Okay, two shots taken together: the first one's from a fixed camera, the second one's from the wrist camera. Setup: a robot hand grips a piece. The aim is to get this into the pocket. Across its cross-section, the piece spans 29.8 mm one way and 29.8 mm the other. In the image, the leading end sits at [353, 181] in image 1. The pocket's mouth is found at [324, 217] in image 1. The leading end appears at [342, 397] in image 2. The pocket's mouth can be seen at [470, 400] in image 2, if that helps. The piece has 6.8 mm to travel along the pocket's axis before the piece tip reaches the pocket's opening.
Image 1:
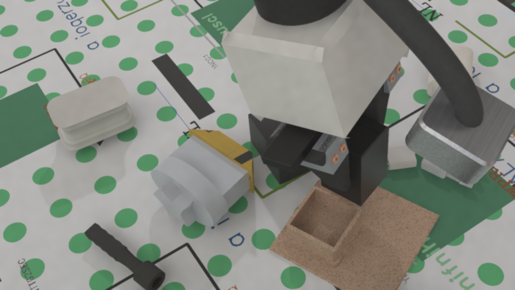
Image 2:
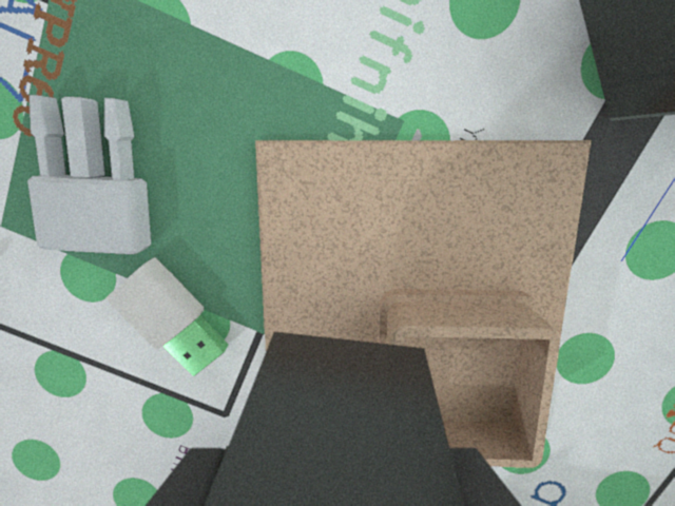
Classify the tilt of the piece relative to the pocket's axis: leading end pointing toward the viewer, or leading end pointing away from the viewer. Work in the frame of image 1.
toward
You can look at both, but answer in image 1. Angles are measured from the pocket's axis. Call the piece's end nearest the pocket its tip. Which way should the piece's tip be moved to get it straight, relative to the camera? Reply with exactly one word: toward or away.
away
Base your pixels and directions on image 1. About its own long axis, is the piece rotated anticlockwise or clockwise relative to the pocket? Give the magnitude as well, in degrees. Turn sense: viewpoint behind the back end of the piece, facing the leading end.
clockwise, 5 degrees
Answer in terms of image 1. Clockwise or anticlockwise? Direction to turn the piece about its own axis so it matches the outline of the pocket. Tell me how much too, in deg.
anticlockwise, 5 degrees
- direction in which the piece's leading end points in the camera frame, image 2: [0.07, -0.33, 0.94]
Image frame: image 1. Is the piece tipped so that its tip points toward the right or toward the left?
Its tip points toward the right.
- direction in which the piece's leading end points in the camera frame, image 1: [0.11, 0.68, 0.73]
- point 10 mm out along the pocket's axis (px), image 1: [324, 208]
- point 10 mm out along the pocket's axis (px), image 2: [484, 431]
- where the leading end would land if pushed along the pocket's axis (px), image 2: [342, 379]
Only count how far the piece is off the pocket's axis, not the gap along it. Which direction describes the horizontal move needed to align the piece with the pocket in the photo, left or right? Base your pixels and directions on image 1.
Left
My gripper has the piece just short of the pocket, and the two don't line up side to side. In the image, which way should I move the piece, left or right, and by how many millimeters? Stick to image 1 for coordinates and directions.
Left, 16.9 mm
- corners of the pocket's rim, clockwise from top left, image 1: [315, 188], [358, 210], [333, 247], [289, 224]
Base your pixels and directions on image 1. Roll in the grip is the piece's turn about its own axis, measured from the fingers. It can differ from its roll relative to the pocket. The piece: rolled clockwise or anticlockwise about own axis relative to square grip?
clockwise
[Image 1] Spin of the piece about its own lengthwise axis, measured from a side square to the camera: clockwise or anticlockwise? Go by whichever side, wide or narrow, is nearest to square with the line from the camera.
clockwise
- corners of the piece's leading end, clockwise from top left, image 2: [279, 333], [418, 348], [399, 456], [274, 441]
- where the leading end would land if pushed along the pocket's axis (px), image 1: [353, 187]
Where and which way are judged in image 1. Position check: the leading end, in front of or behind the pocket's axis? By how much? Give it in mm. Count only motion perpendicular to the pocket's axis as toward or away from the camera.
behind, 24.3 mm
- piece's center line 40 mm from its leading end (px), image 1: [353, 138]
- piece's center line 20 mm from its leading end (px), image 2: [336, 481]
